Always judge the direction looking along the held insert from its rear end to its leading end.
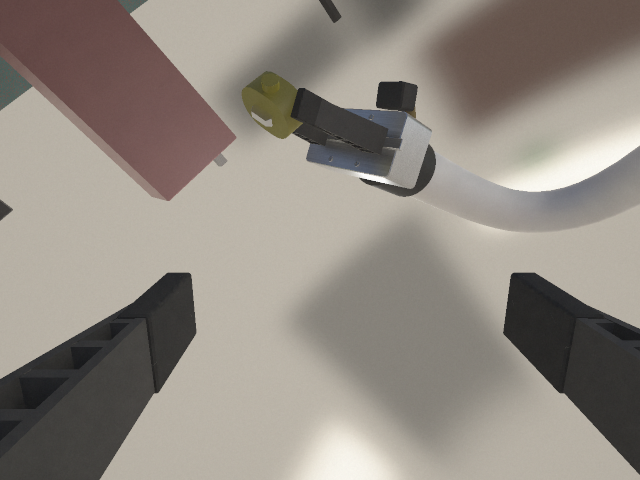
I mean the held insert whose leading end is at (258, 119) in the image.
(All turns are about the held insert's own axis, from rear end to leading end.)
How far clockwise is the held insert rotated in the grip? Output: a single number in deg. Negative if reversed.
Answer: -32
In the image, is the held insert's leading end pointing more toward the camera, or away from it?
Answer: toward
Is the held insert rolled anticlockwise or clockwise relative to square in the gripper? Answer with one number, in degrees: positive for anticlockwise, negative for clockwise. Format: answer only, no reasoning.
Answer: 32
